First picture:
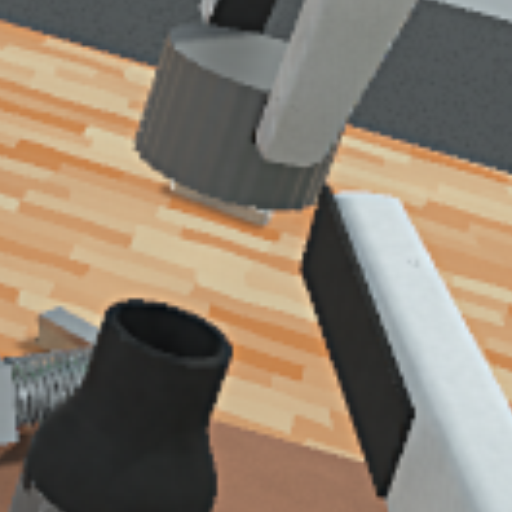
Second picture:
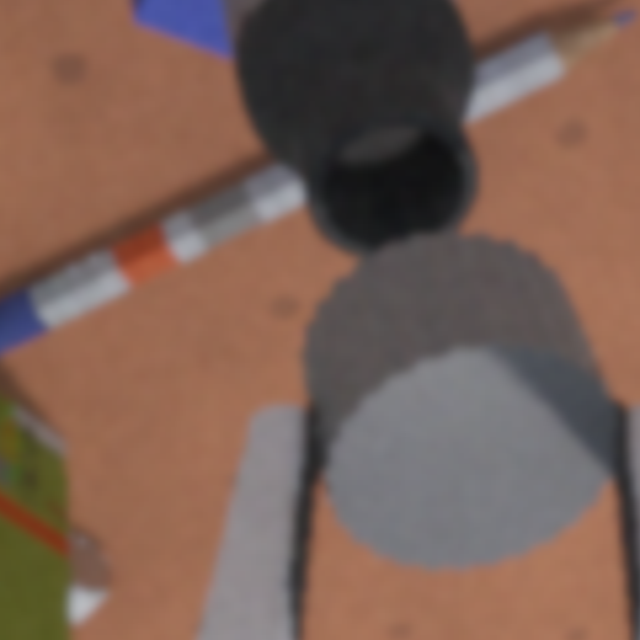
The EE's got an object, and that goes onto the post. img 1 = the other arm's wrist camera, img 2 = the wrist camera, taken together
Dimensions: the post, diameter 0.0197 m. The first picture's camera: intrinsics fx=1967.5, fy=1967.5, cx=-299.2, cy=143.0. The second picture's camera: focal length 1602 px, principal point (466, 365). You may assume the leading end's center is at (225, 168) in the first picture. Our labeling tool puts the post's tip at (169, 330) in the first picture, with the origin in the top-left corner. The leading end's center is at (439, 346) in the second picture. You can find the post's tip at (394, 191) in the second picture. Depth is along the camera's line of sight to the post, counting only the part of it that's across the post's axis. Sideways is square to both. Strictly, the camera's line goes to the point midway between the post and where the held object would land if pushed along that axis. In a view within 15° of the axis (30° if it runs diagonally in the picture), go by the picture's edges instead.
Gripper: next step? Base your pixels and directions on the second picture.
It's lined up and straight, so guide it straight on.
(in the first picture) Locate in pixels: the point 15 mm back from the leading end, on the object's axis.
(258, 73)
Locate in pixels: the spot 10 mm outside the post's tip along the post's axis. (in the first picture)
(189, 272)
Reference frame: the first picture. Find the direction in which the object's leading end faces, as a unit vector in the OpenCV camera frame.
[-0.20, 0.90, 0.38]
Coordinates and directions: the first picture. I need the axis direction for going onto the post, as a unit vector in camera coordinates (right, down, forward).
[-0.20, 0.90, 0.38]
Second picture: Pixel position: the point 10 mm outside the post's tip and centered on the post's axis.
(410, 243)
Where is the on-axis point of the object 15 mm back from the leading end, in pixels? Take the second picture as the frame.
(471, 449)
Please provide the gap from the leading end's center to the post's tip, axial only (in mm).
27 mm
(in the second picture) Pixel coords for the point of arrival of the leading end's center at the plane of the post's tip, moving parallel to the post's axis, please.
(391, 192)
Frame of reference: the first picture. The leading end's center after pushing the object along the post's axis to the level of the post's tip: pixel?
(170, 331)
